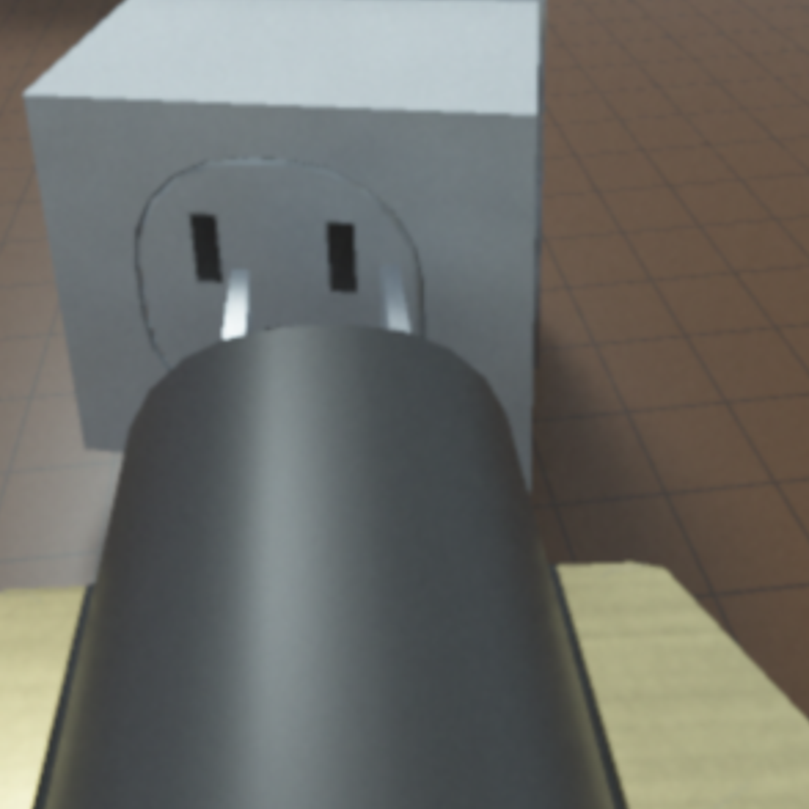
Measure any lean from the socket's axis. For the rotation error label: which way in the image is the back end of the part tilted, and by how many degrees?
Right, 12°
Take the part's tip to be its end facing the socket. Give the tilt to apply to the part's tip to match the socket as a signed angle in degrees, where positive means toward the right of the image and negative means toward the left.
+12°
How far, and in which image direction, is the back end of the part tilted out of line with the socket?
12° to the right
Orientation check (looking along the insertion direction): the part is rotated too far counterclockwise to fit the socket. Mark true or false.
False
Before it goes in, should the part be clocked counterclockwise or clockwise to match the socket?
counterclockwise
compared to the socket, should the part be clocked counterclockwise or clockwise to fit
counterclockwise
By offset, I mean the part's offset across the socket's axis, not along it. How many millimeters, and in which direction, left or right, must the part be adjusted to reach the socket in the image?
4.8 mm, left
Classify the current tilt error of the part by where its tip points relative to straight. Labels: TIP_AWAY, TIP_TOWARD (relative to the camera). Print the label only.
TIP_AWAY
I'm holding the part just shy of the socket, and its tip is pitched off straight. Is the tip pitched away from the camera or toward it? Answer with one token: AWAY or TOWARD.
AWAY
